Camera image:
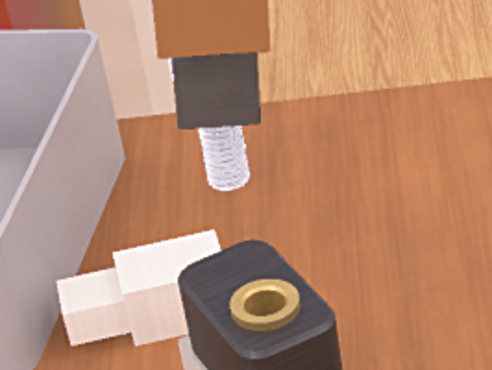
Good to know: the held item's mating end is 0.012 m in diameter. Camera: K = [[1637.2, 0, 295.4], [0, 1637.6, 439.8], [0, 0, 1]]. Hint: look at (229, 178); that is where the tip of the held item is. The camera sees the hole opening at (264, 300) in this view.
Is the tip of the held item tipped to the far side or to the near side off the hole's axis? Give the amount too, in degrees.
far side, 2 deg
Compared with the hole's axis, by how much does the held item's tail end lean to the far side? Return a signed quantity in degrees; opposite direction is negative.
-2
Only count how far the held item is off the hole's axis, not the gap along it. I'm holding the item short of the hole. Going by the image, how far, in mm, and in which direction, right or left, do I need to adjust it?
4.0 mm, right
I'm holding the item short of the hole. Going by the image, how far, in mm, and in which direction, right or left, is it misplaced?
4.0 mm, left
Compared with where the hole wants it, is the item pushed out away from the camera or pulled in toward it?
Pushed out
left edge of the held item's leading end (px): (208, 182)
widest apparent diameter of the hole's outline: 42 px
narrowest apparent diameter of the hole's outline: 26 px
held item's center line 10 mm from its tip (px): (223, 149)
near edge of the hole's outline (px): (266, 313)
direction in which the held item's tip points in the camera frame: [0.12, 0.69, 0.71]
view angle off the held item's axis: 54 deg
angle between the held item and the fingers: 5 deg
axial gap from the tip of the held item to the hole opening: 40.5 mm
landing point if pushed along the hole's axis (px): (249, 292)
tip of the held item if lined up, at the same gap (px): (245, 186)
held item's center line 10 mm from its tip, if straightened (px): (223, 148)
